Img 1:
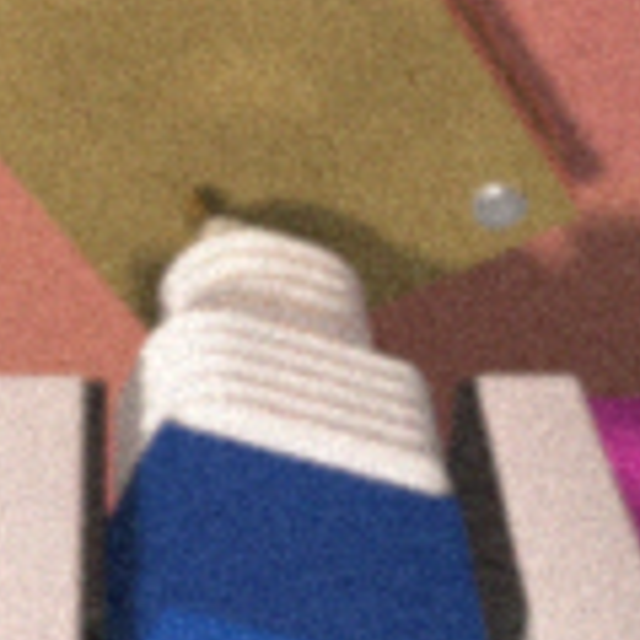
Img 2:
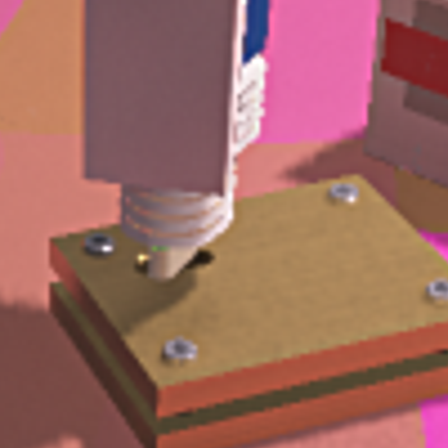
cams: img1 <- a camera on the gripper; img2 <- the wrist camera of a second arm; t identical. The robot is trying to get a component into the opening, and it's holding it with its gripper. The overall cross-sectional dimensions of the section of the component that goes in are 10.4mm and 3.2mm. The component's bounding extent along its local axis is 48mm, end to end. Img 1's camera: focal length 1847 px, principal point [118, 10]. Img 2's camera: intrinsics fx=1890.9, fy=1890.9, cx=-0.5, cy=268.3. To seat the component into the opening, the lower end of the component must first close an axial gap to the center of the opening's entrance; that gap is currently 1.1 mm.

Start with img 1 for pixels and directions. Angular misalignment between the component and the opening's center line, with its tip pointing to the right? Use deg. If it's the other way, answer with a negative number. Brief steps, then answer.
Tip at [255, 242]
30 mm back along its center line: [281, 503]
If it were straight, that would be at [271, 507]
The difference has a component of 9.5 px to the right
At about 13.47 px/mm, that's 9.5 / 13.47 = 0.7 mm
Its back end leans asin(0.7 / 30) = 1° that way, so its tip points to the left
Answer: -1
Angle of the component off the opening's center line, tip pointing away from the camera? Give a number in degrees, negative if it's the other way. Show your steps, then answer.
Tip at [255, 242]
30 mm back along its center line: [281, 503]
If it were straight, that would be at [271, 507]
The difference has a component of 3.6 px nearer to the camera
At about 9.2 px/mm, that's 3.6 / 9.2 = 0.4 mm
Its back end leans asin(0.4 / 30) = 1° that way, so its tip points further from the camera
Answer: 1
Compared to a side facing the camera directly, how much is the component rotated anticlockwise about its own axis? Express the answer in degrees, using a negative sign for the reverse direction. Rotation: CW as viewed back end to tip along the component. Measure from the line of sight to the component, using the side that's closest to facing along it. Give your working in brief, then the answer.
Across its tip, its midline runs from [204, 227] to [306, 257]
Square to the camera, that would run from [200, 247] to [310, 237]
So it's rolled about 27° clockwise
Answer: -27
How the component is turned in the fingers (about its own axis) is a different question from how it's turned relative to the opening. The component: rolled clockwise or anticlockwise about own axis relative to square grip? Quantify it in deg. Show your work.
Across its tip, its midline runs from [204, 227] to [306, 257]
Square in the fingers, that would run from [200, 242] to [310, 242]
So it's rolled about 21° clockwise
Answer: clockwise, 21°
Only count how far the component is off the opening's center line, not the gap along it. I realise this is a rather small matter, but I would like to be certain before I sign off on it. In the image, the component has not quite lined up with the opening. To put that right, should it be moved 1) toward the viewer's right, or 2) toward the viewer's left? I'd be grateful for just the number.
2
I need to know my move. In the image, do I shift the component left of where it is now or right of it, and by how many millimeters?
Left of it, 2.2 mm
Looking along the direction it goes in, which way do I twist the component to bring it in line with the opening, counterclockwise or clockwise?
Twist it 36° clockwise.
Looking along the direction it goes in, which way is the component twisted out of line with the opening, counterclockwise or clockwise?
It's twisted 36° counterclockwise out of line.
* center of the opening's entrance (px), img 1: [230, 235]
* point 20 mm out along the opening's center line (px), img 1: [237, 400]
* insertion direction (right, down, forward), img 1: [0.02, -0.55, 0.83]
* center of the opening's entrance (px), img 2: [174, 261]
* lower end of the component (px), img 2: [172, 263]
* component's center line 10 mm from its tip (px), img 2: [176, 204]
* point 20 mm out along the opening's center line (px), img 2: [179, 140]
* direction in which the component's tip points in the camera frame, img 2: [0.01, 0.82, 0.57]
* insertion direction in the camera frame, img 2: [0.01, 0.84, 0.55]
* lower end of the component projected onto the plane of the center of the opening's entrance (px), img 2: [172, 269]
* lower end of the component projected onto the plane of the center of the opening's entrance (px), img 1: [255, 234]
